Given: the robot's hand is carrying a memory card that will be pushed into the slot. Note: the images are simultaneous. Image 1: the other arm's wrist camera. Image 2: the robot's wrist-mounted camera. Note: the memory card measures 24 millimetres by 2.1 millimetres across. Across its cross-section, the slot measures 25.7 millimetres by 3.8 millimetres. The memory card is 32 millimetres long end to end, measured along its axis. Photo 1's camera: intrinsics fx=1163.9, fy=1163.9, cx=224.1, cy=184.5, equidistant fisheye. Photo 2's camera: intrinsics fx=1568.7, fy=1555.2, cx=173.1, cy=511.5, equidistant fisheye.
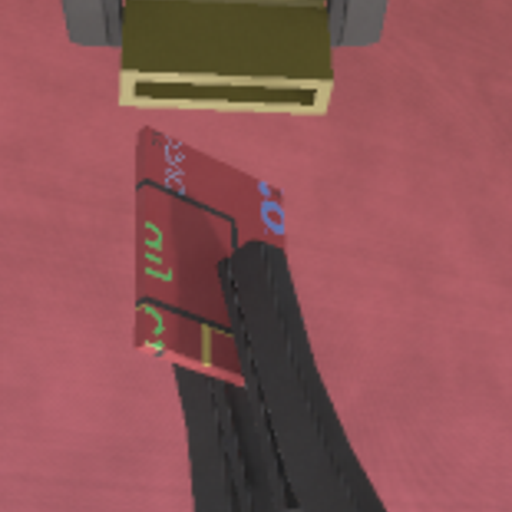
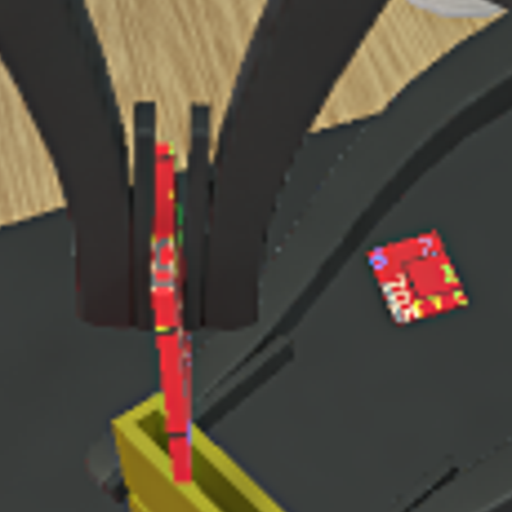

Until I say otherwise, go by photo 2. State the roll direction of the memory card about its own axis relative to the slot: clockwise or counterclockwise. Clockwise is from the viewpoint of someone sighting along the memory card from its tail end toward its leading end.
Clockwise
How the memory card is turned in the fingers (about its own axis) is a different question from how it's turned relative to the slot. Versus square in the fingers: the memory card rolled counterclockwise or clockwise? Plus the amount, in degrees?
1° counterclockwise
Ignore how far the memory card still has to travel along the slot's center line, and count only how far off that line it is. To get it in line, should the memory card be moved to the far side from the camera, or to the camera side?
To the camera side, 1.4 mm.
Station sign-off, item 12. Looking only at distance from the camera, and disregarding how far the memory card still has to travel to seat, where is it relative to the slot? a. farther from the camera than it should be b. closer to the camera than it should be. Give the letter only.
a
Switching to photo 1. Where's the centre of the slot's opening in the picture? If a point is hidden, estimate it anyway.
(225, 93)
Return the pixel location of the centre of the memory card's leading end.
(211, 161)
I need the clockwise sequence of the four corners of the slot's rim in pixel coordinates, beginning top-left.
(134, 80), (317, 89), (313, 105), (134, 97)
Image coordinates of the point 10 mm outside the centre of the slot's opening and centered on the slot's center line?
(226, 150)
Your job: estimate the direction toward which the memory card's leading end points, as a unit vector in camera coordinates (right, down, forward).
[-0.04, -0.81, 0.58]
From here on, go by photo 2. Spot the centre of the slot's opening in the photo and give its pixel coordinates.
(203, 473)
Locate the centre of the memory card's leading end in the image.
(182, 407)
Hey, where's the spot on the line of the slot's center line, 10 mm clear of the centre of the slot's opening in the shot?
(196, 423)
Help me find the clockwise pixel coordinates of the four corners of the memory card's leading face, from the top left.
(173, 336), (190, 336), (191, 484), (173, 485)
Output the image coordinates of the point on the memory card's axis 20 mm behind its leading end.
(171, 291)
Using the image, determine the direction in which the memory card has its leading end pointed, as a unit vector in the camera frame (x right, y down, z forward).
[0.07, 0.60, 0.80]
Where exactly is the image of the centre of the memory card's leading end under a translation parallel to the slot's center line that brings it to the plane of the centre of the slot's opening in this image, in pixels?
(191, 466)
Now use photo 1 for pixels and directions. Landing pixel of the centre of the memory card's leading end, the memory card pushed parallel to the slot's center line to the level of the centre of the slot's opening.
(211, 94)
